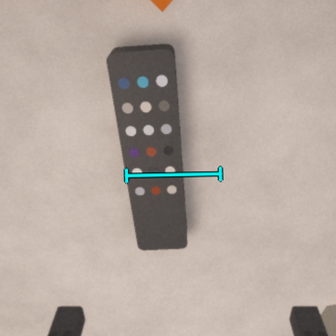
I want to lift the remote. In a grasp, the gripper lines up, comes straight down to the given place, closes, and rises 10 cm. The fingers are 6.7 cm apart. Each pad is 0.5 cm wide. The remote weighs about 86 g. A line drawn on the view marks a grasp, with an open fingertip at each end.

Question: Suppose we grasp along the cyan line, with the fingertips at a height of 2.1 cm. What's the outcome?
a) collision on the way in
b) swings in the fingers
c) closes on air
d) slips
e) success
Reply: c
